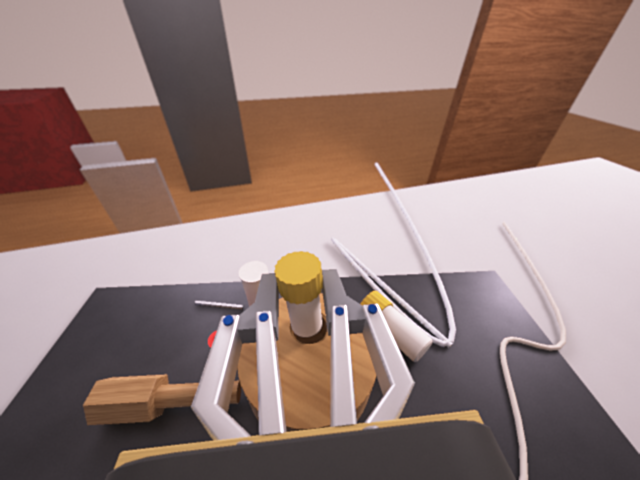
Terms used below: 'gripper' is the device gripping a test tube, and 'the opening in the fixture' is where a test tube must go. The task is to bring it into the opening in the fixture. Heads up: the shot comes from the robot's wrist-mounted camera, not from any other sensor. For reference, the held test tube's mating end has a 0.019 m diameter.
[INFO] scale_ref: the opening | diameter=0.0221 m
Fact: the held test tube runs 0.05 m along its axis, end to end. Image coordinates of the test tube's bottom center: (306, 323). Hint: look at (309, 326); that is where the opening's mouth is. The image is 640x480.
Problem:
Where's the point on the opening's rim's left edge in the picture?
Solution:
(292, 327)
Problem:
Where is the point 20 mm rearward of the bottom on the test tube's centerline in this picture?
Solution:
(303, 303)
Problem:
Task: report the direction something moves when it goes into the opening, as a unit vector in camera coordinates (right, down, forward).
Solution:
[-0.01, 0.76, 0.65]
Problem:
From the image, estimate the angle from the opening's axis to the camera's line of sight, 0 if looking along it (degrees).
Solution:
32
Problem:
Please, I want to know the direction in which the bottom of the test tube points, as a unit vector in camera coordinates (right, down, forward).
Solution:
[0.06, 0.77, 0.64]
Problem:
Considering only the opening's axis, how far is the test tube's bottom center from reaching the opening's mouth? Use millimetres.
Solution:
2 mm
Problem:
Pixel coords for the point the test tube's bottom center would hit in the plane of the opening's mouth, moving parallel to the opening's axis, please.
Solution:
(306, 325)
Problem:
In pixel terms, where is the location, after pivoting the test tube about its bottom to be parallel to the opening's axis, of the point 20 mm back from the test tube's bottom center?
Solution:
(305, 304)
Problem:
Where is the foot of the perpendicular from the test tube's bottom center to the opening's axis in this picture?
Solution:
(309, 324)
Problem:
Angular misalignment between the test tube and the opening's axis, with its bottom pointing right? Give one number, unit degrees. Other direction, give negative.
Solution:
+4
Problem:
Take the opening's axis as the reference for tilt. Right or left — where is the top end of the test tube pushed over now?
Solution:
It is pushed over to the left.
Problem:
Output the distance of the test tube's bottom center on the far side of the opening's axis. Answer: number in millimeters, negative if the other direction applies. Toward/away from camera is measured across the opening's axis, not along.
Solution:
+1
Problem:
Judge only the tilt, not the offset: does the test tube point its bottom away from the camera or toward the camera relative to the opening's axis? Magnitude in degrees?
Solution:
1 degree toward
